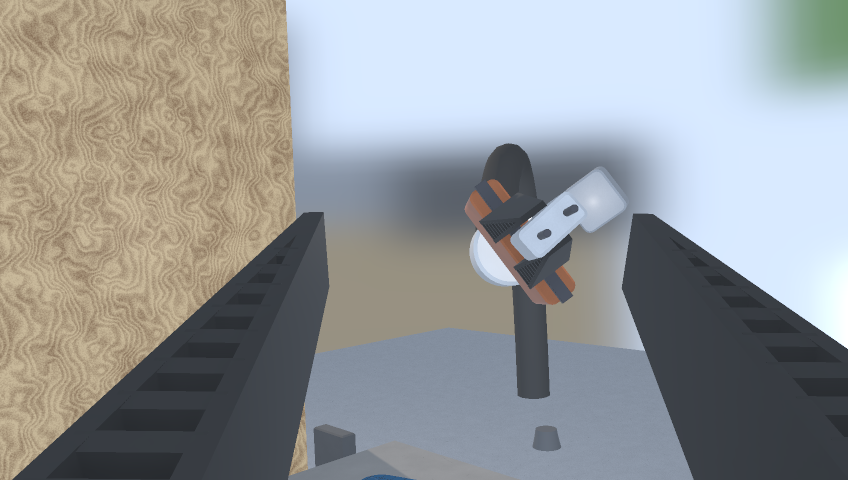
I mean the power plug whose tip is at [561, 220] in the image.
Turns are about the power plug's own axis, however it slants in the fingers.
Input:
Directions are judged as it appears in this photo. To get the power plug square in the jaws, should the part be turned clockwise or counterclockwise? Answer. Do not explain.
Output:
clockwise
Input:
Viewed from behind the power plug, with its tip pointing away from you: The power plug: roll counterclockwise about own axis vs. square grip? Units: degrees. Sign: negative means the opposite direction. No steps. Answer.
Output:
-5
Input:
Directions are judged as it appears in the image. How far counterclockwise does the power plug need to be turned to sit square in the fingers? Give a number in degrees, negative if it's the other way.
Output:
-5
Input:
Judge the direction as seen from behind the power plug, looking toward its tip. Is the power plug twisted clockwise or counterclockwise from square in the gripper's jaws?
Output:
clockwise
